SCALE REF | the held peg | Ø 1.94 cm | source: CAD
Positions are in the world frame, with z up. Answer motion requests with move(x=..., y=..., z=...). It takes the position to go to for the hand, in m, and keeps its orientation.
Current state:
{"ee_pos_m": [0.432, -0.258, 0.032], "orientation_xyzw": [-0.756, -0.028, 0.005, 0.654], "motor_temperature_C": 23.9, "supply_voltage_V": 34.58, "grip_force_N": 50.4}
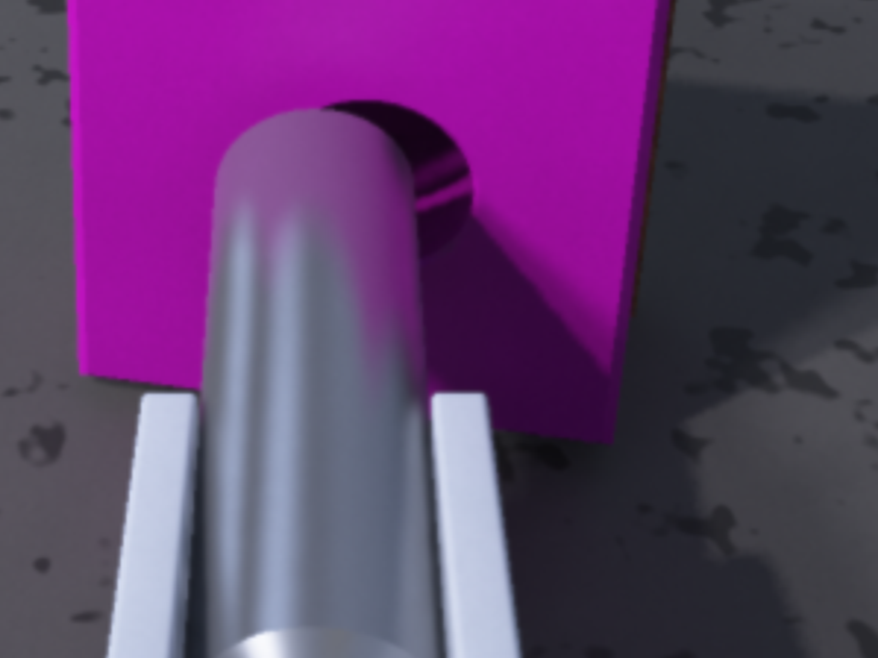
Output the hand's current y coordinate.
-0.258 m
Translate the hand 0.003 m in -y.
move(x=0.432, y=-0.261, z=0.032)
